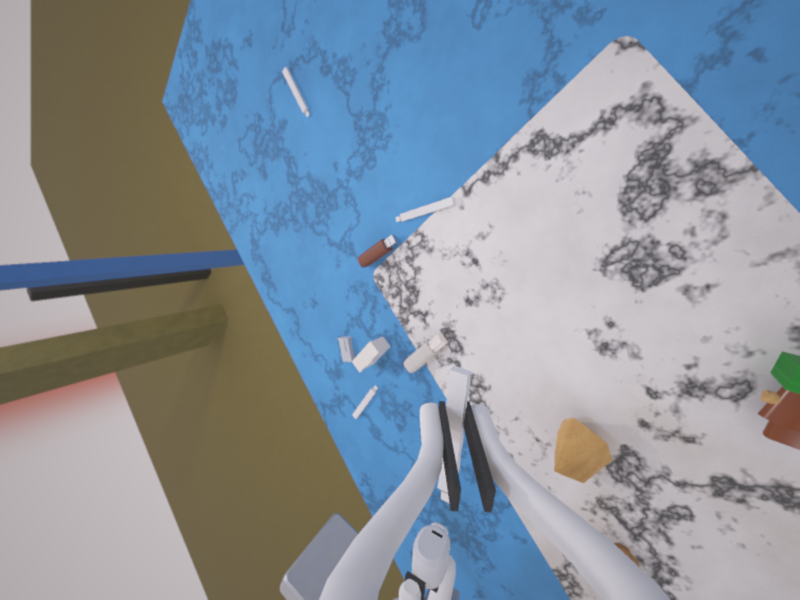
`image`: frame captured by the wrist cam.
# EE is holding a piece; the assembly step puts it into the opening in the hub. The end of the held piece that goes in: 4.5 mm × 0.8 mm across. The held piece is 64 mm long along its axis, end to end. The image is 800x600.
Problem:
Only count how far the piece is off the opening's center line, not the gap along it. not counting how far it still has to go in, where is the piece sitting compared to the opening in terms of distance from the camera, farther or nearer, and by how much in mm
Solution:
farther, 2.0 mm

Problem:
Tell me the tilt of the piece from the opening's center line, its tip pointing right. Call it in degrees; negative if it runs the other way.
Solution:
0

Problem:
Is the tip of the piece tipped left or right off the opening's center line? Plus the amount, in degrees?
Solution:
0°

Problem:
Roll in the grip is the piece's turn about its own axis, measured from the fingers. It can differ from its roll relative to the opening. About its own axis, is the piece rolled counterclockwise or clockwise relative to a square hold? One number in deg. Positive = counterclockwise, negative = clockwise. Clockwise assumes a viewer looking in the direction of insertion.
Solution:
-31

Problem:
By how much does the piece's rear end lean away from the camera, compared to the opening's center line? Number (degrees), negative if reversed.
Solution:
0
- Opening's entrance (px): (437, 533)
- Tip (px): (445, 500)
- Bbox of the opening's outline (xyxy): [431, 529, 443, 538]
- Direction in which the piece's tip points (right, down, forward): [-0.03, 0.94, 0.35]
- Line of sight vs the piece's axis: 39°
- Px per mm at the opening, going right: 2.3
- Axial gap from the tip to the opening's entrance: 18.5 mm
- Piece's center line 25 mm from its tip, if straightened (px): (451, 455)
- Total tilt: 0°
